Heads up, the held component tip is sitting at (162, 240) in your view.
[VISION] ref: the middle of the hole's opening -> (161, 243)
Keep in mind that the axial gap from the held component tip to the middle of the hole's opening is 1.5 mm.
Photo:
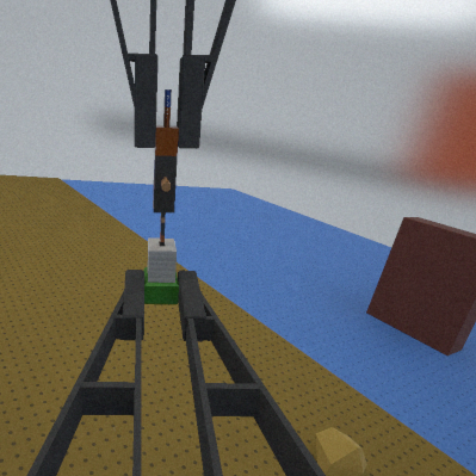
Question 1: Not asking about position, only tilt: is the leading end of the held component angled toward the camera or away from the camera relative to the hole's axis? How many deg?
0°
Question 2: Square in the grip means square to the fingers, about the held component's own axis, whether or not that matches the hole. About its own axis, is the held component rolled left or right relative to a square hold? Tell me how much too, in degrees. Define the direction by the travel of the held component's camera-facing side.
Can't tell exactly from this view: probably between 28° left and 24° right. A closer look or another angle would help.
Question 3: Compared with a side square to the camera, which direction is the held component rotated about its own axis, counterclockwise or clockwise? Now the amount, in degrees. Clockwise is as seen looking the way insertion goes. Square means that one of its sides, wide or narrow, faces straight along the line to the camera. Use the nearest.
Unclear from this view: somewhere between 10° clockwise and 42° counterclockwise. I'd look again from closer, or from another side.
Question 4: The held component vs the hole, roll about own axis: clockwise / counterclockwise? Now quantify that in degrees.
Hard to tell from this view: probably between 27° clockwise and 25° counterclockwise. A closer look or another angle would help.
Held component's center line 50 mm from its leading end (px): (167, 111)
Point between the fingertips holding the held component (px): (165, 146)
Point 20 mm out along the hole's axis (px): (163, 196)
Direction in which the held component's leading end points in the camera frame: [-0.02, 0.94, 0.35]
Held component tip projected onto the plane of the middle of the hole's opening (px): (161, 243)
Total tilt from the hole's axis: 0°
